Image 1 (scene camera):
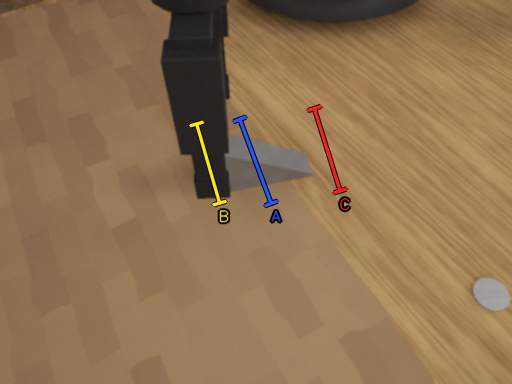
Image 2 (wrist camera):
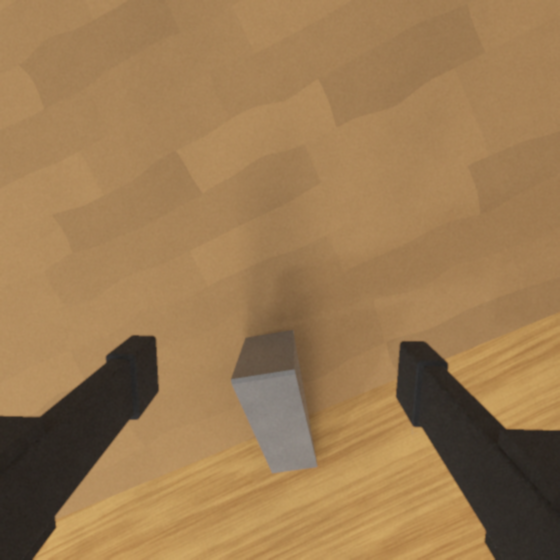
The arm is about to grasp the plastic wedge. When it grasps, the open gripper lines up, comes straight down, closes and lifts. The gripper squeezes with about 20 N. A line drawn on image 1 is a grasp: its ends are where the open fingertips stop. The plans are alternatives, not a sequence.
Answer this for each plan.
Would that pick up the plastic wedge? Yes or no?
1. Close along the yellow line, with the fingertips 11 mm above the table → No
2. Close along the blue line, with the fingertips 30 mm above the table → Yes
